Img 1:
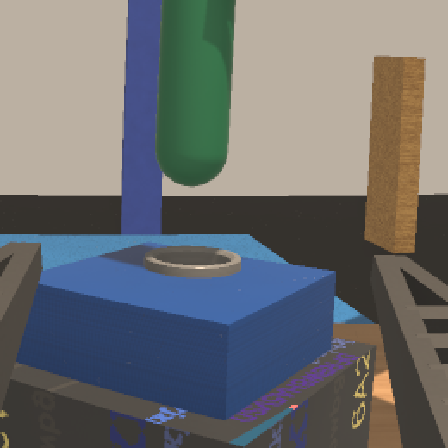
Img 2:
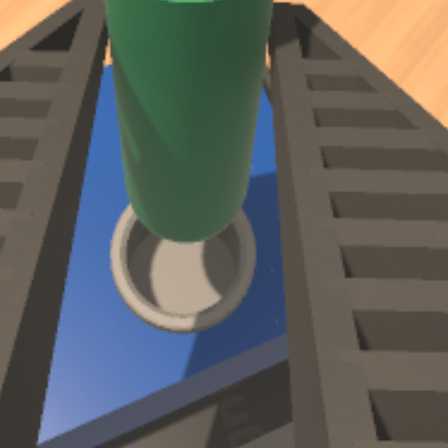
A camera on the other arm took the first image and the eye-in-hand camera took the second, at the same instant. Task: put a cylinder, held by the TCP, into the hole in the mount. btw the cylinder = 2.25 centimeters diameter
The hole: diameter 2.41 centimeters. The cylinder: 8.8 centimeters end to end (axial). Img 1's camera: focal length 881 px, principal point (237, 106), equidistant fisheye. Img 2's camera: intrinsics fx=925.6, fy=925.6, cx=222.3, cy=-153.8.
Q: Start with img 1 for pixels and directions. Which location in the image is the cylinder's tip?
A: (190, 185)
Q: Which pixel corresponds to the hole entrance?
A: (192, 255)
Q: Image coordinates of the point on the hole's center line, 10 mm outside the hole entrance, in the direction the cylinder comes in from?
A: (193, 224)
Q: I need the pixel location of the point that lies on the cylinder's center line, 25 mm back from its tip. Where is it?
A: (193, 104)
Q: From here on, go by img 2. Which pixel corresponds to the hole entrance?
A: (183, 249)
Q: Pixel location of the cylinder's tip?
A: (186, 199)
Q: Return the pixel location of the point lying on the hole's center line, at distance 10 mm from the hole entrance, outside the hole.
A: (184, 232)
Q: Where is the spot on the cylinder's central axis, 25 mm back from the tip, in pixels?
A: (187, 143)
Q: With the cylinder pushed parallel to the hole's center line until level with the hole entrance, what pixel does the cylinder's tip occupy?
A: (184, 239)
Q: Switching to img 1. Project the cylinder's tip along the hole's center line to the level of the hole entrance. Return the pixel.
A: (187, 256)
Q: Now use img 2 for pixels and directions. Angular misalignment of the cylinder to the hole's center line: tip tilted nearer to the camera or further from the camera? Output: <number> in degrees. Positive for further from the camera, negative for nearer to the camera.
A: 0.0
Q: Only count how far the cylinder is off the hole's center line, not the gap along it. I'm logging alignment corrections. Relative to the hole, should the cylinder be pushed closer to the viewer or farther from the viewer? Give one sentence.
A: It should be pushed closer to the viewer.
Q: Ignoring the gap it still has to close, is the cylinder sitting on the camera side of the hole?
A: No
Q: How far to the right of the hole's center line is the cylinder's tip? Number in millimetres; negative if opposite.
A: 0.0
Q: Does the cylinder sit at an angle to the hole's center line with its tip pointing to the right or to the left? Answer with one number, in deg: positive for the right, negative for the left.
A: 1.0
